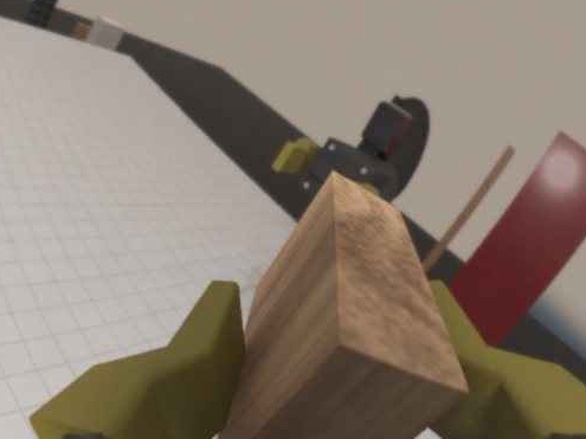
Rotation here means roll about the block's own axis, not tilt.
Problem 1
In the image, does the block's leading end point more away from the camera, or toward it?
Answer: Away
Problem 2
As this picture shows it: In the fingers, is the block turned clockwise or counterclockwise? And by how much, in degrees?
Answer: 31.6 degrees clockwise
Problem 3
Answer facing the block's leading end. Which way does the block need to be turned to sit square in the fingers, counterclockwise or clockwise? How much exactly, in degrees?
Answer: 31.6 degrees clockwise
